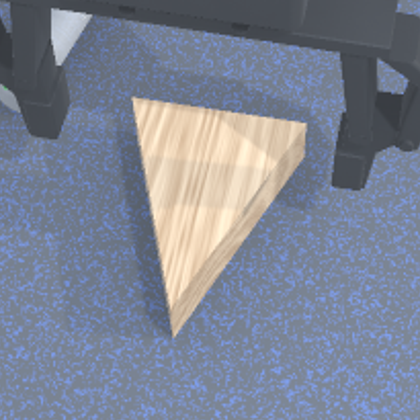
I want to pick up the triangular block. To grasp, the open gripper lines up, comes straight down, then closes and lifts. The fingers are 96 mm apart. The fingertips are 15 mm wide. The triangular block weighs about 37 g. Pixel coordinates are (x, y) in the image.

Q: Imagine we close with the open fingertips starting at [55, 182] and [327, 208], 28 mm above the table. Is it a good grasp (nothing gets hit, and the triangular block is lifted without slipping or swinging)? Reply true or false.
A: false
